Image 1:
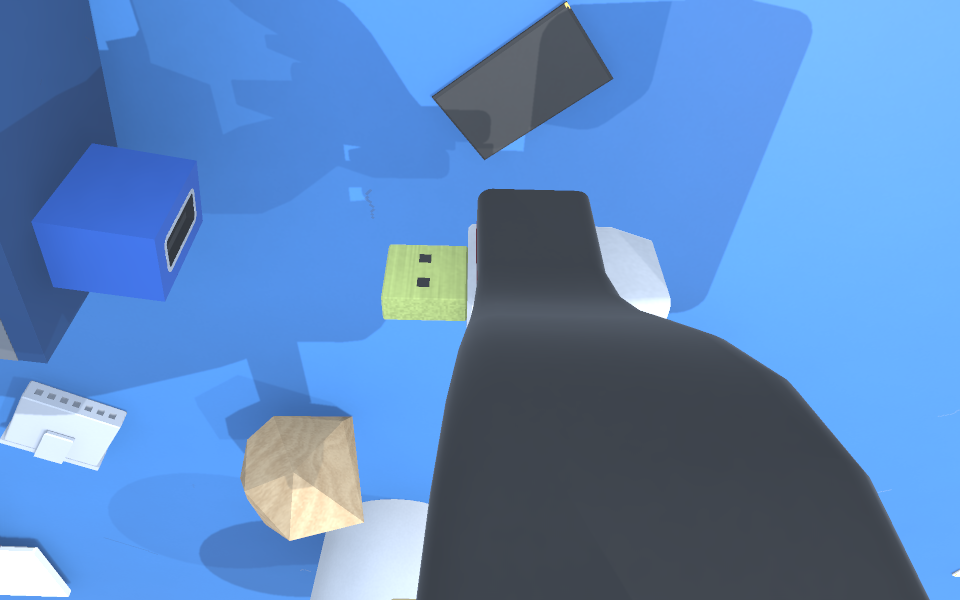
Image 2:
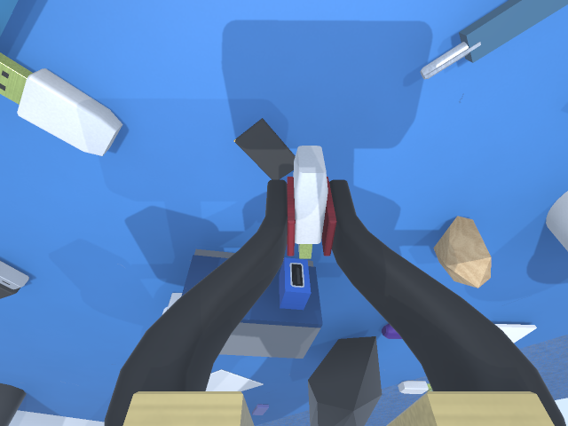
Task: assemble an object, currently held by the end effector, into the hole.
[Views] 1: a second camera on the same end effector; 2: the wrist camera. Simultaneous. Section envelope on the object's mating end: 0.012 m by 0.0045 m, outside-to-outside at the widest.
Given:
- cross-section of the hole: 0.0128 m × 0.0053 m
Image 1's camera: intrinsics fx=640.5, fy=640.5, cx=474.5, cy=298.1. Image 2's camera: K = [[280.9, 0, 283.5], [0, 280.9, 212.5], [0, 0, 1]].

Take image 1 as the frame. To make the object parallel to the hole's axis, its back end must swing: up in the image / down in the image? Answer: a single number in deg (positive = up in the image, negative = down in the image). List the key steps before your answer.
Leading end at (386, 280)
30 mm back along its center line: (588, 285)
If it were straight, that would be at (579, 308)
The difference has a component of 24.3 px up in the image
At about 6.59 px/mm, that's 24.3 / 6.59 = 3.7 mm
Its back end leans asin(3.7 / 30) = 7° that way, so its leading end points down in the image
=> -7

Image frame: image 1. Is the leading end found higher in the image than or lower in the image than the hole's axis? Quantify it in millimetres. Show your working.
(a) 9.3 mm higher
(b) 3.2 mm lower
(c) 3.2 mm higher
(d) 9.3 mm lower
Leading end at (386, 280), hole at (181, 229)
Gap along the axis ≈ 32.2 mm
Pushed straight in, it lands at (156, 247)
Its miss has a component of 22.0 px down in the image
Scale that way ≈ 6.77 px/mm
Offset = 22.0 / 6.77 = 3.2 mm
=> b

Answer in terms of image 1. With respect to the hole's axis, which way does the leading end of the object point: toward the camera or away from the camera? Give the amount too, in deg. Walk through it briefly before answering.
If it were straight, the object would be seen about 91° from end-on
It's seen about 83° from end-on
Its back end leans 91 - 83 = 8° toward the camera, so its leading end points away from the camera
=> 8 degrees away

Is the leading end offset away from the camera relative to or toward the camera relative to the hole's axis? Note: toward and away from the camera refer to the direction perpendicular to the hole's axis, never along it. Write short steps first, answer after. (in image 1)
Image 1: leading end at (386, 280), hole at (181, 229)
Image 2: leading end at (304, 246), hole at (297, 274)
Let g be the gap along the axis, d the offset away from image 1's camera, and s the offset downward in image 1
s ≈ 3.2 mm
In image 1 it looks 28.0 mm out along the axis: 0.96 g + 0.28 d = 28.0
In image 2 it looks 11.0 mm out along the axis: 0.61 g + 0.73 d - 0.31 s = 11.0
Solving: g = 32.2 mm, d = -10.5 mm
=> toward
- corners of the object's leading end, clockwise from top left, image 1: (389, 243), (390, 265), (382, 320), (380, 297)
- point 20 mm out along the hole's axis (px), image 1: (312, 248)
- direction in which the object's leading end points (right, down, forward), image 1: [-1.00, -0.02, -0.02]
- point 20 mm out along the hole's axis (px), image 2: (306, 248)
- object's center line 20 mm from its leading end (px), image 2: (307, 208)
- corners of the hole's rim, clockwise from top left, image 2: (291, 263), (301, 264), (303, 286), (292, 285)
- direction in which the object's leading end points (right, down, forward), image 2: [0.00, 0.73, 0.69]
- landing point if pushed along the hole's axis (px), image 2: (288, 291)
